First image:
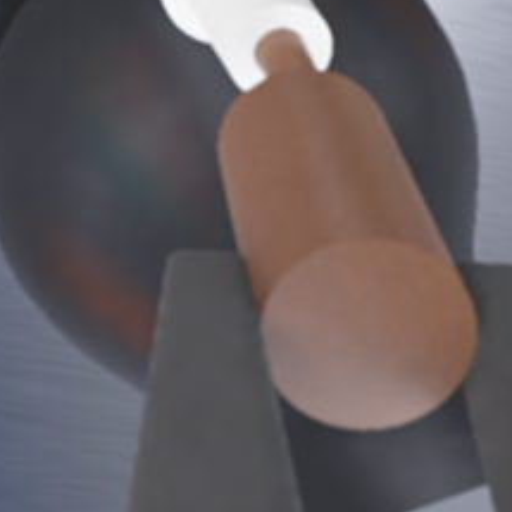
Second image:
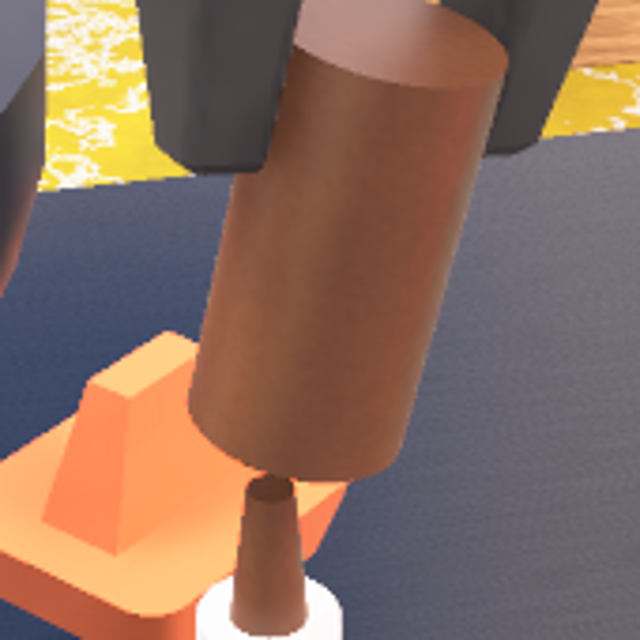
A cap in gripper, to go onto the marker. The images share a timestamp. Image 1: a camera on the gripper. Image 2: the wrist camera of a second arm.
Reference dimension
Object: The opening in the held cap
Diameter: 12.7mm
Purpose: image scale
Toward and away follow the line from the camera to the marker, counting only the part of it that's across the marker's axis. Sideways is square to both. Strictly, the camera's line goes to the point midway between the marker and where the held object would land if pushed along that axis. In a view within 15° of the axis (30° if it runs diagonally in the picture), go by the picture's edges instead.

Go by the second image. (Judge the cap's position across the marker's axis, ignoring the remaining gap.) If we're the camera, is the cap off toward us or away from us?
away from us
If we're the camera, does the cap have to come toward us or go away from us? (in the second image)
toward us
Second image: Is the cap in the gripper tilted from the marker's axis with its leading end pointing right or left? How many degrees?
Left, 11°
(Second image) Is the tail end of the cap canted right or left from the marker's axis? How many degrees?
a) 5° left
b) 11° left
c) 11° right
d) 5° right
c
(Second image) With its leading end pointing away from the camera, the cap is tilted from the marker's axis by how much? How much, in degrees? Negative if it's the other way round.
-1
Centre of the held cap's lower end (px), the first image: (302, 144)
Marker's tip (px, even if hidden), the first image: (316, 109)
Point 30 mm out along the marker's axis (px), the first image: (449, 318)
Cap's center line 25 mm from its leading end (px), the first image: (356, 301)
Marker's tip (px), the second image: (270, 488)
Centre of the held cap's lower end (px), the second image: (294, 422)
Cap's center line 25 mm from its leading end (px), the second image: (374, 96)
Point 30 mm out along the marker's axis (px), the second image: (276, 90)
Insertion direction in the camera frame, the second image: [-0.02, 0.83, 0.55]
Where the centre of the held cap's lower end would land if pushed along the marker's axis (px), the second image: (293, 470)
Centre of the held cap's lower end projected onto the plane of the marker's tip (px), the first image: (288, 121)
